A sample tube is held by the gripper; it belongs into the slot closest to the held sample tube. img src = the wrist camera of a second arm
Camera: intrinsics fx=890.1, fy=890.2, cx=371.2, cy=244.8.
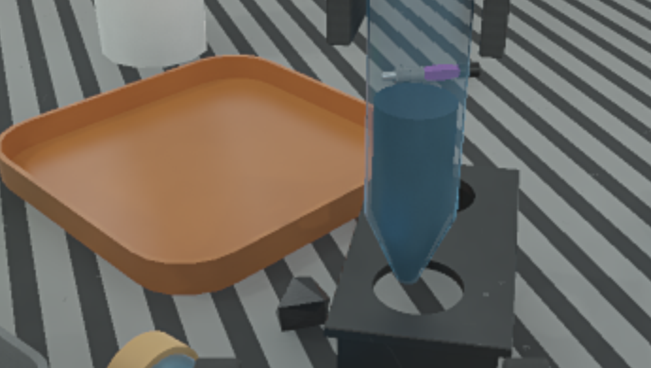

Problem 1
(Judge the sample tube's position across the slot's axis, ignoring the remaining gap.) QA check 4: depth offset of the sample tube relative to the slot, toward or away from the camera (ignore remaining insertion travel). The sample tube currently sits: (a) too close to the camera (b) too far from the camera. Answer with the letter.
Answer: a

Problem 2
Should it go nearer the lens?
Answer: No

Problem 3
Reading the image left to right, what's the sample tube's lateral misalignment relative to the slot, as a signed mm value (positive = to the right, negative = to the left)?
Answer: -3.6 mm

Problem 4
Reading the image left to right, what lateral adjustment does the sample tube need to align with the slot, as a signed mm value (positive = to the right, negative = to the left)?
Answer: +3.6 mm

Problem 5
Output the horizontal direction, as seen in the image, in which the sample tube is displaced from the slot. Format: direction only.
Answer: left
